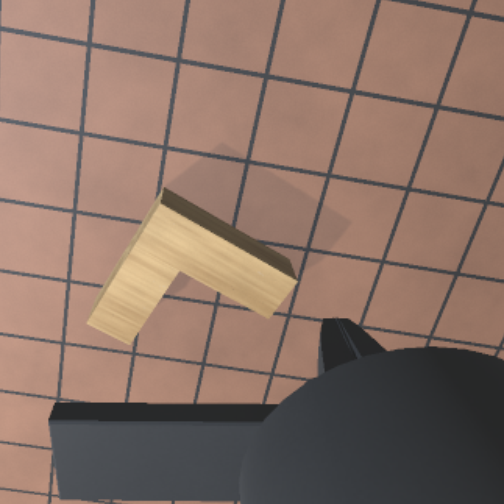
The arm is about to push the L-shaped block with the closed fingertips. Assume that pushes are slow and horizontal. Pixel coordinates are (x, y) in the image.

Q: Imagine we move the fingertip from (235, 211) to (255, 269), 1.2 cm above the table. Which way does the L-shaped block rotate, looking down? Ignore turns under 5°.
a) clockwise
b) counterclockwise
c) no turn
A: a
